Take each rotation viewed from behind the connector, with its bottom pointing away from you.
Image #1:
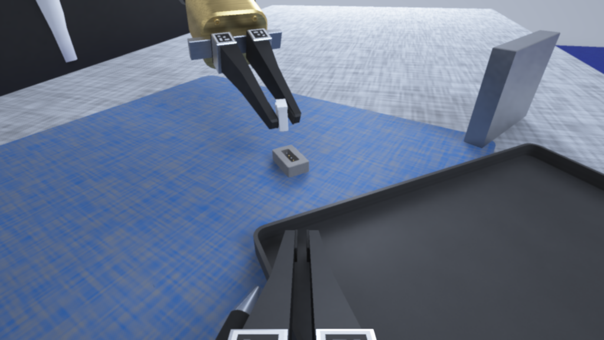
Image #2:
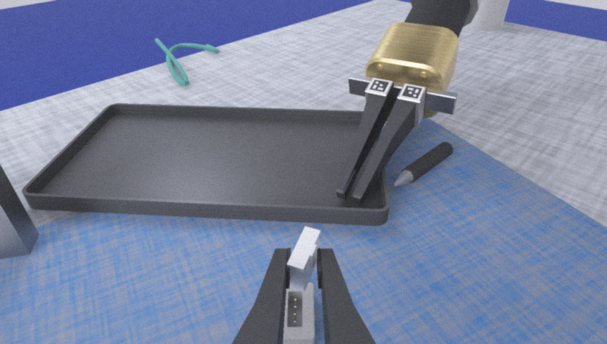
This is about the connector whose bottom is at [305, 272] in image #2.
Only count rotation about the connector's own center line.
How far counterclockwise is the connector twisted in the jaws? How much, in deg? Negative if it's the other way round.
-21
